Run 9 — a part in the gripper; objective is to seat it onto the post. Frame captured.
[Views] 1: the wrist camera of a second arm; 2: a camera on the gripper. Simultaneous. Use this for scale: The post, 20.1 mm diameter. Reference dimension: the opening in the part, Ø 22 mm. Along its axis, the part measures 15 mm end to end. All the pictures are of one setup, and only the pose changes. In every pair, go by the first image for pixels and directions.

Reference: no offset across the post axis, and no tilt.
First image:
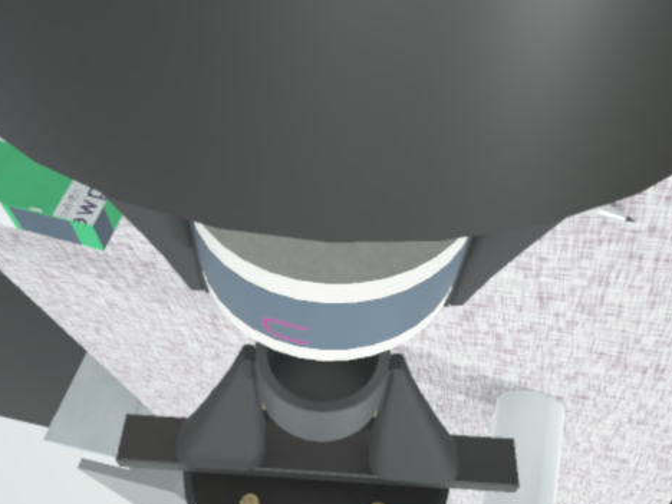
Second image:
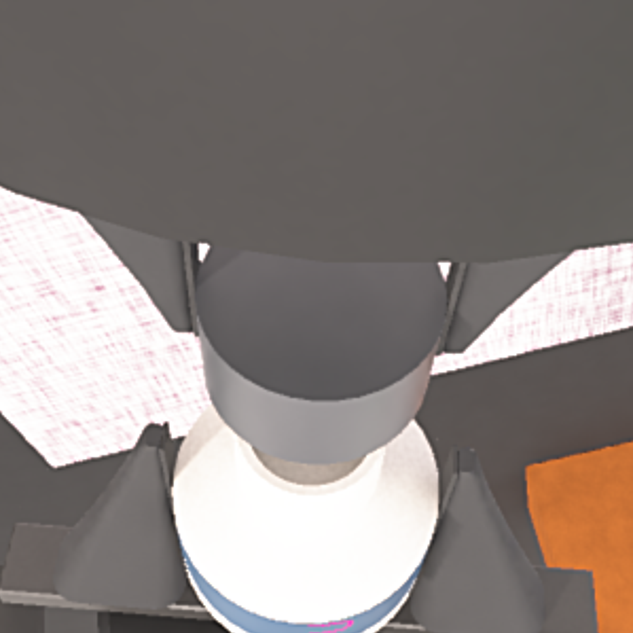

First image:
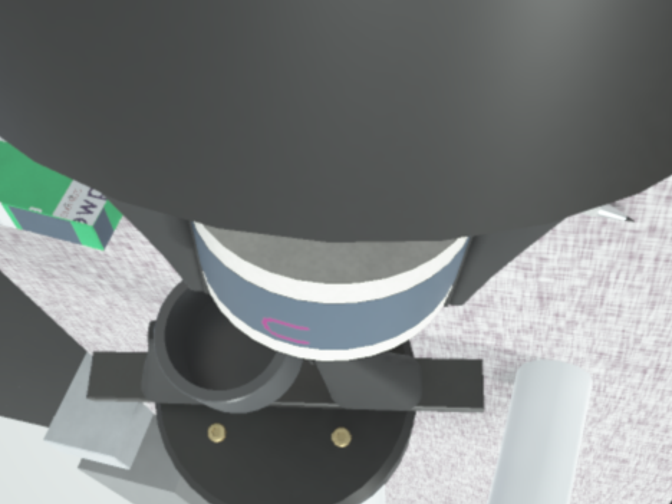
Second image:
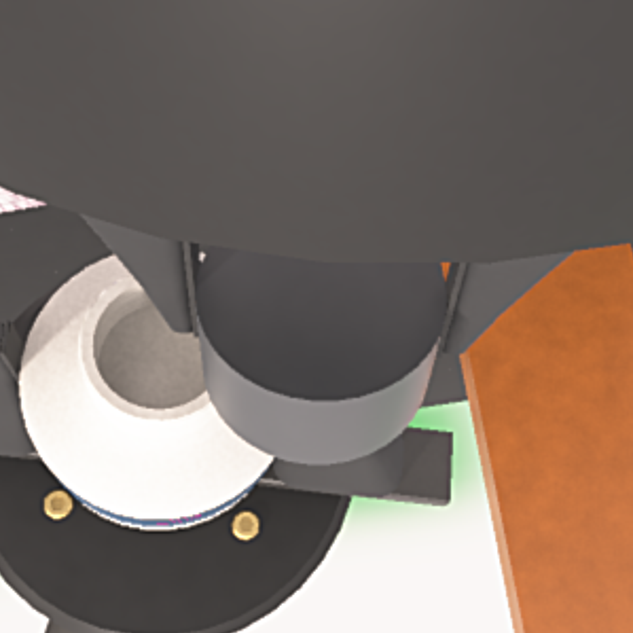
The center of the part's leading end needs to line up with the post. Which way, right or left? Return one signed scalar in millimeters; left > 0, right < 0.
-18.6
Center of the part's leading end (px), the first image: (222, 330)
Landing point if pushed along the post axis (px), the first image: (217, 308)

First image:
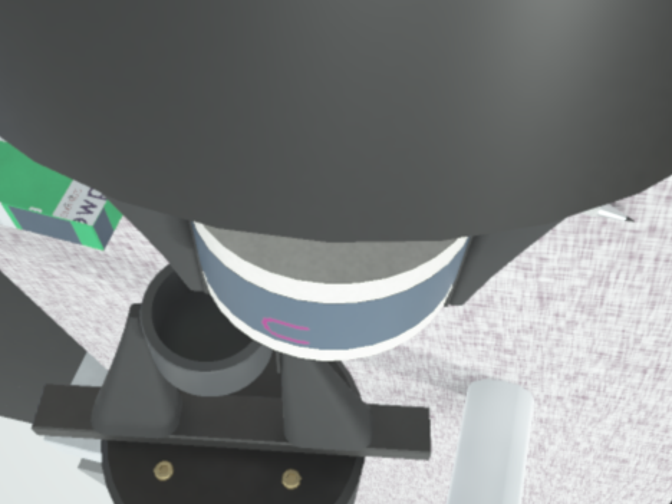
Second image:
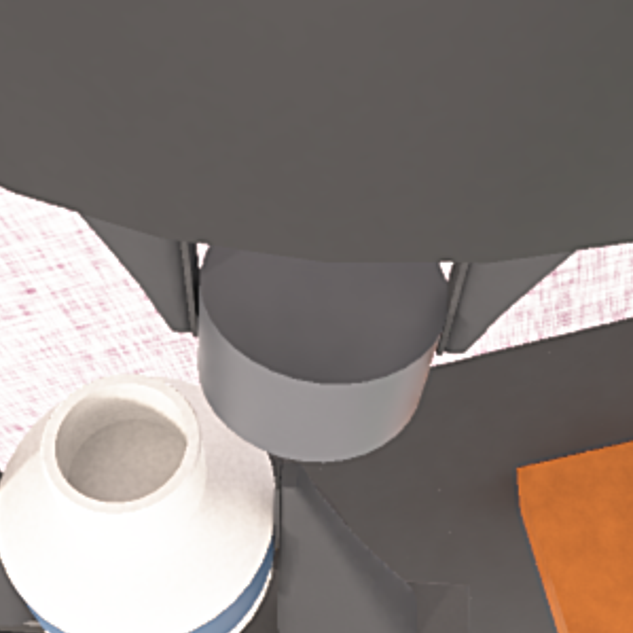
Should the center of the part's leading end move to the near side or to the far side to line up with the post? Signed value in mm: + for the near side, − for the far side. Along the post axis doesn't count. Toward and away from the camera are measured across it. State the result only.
9.4
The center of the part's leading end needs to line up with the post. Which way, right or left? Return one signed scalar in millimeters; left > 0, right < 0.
-21.5
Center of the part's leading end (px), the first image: (208, 308)
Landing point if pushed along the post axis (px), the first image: (200, 271)
